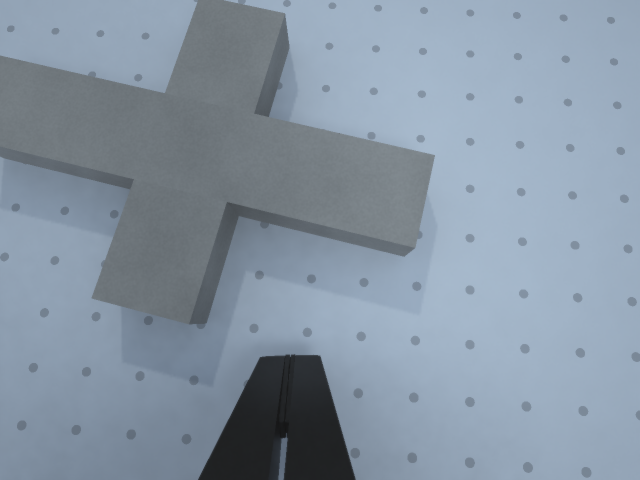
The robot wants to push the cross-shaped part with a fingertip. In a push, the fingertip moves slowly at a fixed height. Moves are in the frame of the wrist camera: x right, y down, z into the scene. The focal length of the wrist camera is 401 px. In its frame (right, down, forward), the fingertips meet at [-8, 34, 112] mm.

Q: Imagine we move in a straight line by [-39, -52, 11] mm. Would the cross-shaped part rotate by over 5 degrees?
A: Yes
